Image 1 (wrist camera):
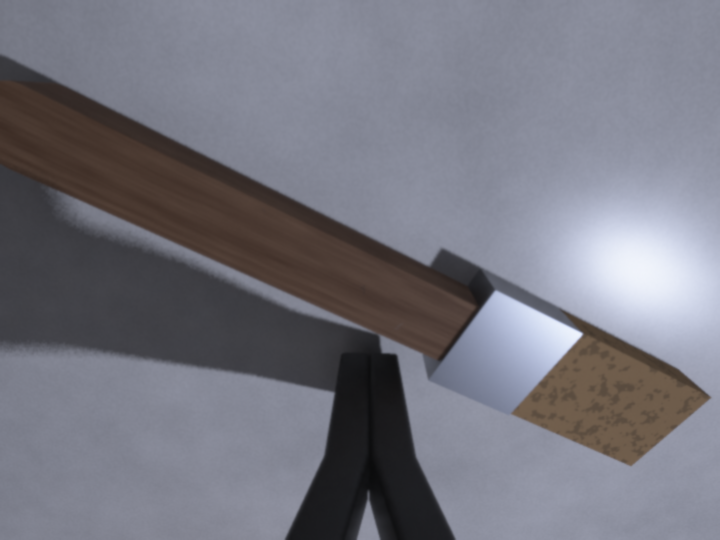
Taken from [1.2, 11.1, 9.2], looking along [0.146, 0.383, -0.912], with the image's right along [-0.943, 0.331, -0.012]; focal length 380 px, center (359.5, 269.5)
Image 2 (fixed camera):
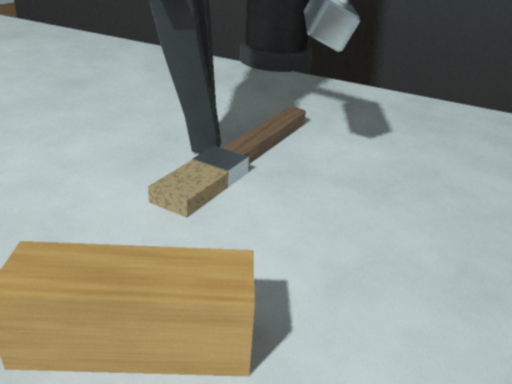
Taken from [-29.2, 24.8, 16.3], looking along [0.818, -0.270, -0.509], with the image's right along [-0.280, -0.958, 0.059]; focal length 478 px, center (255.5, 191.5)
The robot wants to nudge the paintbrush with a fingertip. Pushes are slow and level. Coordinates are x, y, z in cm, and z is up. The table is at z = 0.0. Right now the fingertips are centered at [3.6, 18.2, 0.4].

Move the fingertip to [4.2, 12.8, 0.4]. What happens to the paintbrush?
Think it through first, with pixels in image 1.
The push goes from [368, 378] to [270, 217].
In image 1, it goes mostly up.
The center of mass is at [422, 308]. Projected to the push's height, it's at [421, 304].
The push's line passes left of the center of mass.
Pushing up, left of the center of mass, turns it clockwise.
Answer: It slides, and turns clockwise by about 15° (seen from above).
